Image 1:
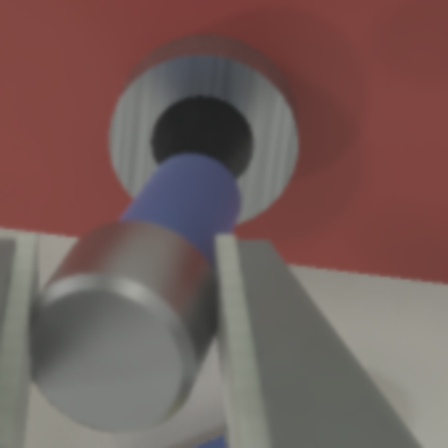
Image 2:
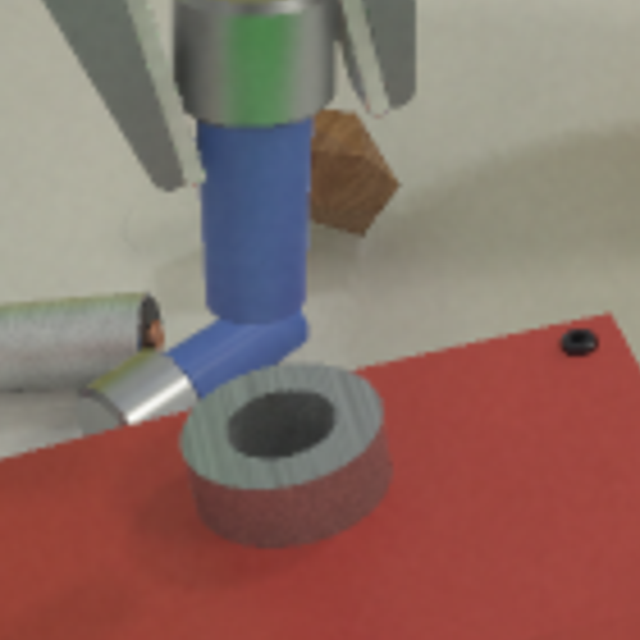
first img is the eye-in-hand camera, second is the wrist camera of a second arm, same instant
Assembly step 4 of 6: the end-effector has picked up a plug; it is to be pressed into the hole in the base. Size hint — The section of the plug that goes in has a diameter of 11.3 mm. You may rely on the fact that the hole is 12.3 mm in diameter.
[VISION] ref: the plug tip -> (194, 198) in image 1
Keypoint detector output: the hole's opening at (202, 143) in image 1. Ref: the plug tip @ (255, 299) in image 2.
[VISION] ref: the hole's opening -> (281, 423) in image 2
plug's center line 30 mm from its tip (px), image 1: (122, 327)
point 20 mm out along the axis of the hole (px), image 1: (190, 211)
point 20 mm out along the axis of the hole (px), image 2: (251, 270)
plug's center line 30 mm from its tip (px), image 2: (254, 33)
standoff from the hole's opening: 16.4 mm
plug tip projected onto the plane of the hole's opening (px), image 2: (280, 424)
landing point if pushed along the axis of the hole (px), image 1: (203, 143)
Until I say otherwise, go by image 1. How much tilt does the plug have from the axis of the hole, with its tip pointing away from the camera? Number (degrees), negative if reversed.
-2
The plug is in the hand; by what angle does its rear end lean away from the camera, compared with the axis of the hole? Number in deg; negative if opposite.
2
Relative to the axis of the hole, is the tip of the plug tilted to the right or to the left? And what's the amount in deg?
right, 9°
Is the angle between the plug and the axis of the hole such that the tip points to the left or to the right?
right
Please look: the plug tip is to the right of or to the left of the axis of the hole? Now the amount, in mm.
right, 0.1 mm
